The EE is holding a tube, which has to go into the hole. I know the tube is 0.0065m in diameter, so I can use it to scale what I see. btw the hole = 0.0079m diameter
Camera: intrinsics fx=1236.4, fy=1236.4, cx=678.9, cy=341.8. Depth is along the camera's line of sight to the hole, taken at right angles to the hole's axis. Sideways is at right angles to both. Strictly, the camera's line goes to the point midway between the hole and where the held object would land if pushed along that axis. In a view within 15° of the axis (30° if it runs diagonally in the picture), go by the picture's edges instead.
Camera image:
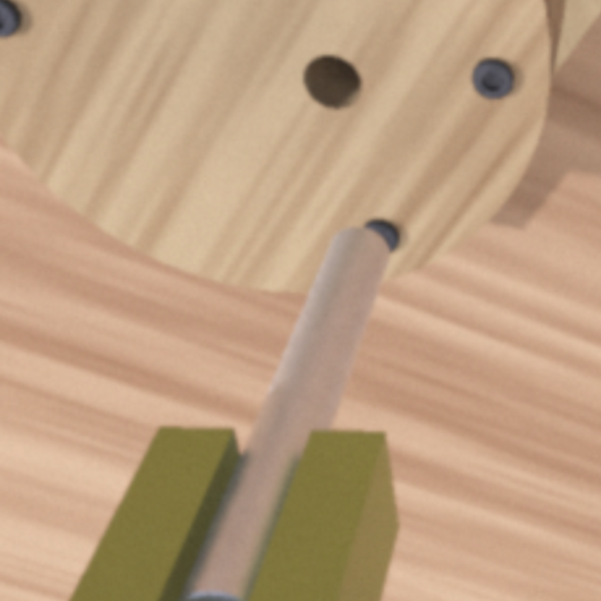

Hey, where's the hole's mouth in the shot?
(332, 82)
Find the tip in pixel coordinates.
(360, 252)
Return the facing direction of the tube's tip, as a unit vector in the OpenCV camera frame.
[-0.01, -0.58, 0.82]
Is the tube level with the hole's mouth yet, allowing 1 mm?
No
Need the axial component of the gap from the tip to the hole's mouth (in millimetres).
37.5 mm
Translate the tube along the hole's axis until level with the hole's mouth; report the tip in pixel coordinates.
(416, 102)
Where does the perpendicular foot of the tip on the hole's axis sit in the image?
(256, 229)
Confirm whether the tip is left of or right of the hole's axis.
Right
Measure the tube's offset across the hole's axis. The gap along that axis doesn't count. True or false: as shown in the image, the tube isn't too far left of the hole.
True
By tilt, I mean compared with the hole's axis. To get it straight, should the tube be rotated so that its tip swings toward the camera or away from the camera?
Toward the camera
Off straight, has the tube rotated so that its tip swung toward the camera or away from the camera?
Away from the camera
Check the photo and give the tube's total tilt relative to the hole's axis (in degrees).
2°
